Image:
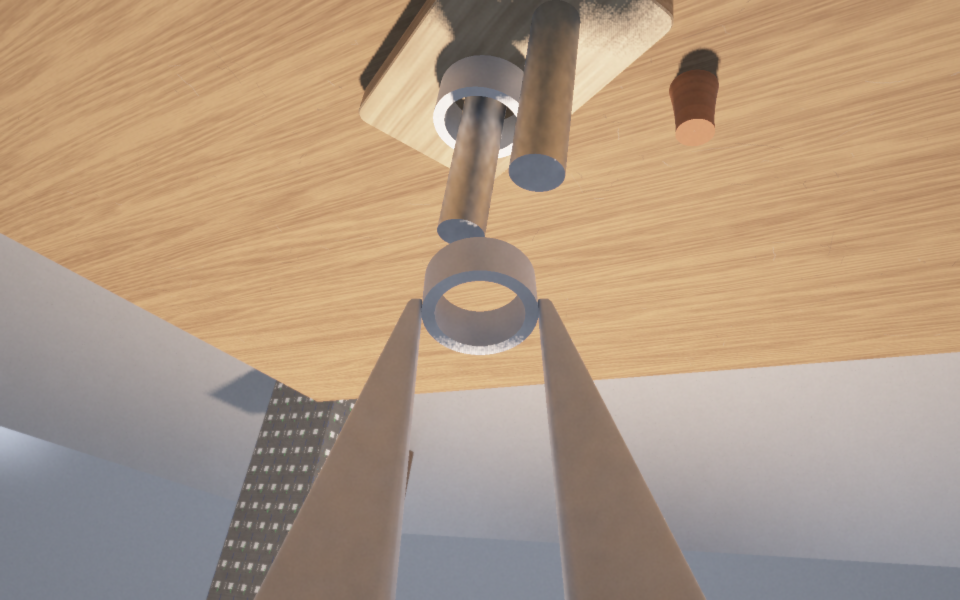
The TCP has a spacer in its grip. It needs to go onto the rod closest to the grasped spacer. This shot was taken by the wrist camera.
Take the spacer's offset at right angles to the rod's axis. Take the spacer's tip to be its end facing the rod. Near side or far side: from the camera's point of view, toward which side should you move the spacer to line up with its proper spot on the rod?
Near side

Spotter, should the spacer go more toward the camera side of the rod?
Yes

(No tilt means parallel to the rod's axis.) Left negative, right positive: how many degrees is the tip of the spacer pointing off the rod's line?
-6°

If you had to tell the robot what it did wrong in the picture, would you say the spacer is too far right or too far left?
I'd say it's too far right.

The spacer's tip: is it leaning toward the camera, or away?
away
